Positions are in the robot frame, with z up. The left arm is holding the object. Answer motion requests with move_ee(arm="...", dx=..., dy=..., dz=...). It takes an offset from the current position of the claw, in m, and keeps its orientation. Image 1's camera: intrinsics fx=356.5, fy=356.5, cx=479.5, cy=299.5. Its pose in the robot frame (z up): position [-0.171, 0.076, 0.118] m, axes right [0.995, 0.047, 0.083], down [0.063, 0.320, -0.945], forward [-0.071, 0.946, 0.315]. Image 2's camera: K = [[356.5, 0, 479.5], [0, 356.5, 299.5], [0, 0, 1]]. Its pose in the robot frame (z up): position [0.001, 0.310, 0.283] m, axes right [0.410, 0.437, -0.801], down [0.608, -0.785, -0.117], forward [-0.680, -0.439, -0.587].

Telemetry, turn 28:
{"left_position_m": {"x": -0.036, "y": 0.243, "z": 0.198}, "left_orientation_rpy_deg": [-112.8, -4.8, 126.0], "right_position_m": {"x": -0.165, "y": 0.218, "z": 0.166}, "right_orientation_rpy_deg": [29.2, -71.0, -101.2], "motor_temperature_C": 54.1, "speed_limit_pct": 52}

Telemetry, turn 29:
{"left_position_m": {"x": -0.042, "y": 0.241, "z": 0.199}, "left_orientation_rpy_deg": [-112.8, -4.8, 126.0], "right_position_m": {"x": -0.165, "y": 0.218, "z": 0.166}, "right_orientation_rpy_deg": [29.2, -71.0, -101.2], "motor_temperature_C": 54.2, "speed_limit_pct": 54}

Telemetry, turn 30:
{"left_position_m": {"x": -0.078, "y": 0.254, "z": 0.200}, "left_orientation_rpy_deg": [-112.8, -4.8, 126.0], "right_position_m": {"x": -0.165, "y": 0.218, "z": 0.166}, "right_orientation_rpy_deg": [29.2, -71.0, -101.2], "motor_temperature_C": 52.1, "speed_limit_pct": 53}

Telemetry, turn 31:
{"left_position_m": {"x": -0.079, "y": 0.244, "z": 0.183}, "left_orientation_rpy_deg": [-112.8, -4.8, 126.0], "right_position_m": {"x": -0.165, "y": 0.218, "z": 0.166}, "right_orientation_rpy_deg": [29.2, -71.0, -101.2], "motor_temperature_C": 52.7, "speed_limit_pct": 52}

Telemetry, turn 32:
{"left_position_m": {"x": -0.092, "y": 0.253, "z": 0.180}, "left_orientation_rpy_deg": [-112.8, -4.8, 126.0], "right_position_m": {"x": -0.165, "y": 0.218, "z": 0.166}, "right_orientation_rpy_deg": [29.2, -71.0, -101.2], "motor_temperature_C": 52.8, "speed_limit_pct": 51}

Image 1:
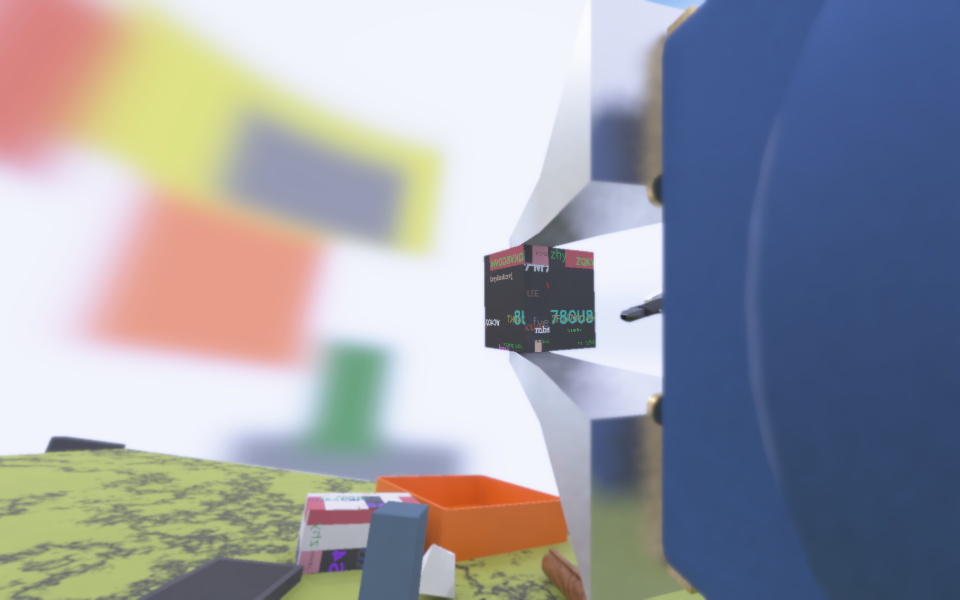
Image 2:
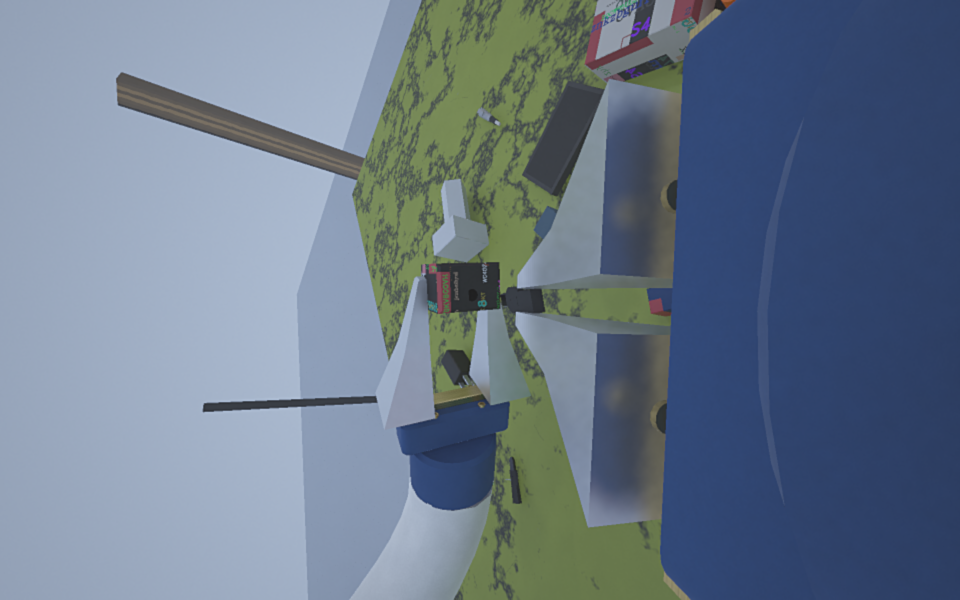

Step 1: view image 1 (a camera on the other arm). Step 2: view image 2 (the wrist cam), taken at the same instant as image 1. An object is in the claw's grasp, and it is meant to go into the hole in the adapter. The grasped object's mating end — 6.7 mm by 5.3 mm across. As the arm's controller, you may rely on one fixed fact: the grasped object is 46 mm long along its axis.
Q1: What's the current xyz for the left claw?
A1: {"x": -0.092, "y": 0.253, "z": 0.180}

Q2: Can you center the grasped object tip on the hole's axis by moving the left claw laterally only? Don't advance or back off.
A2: move_ee(arm="left", dx=-0.001, dy=-0.001, dz=0.007)

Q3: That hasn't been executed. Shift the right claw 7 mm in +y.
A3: move_ee(arm="right", dx=0.000, dy=0.007, dz=0.000)
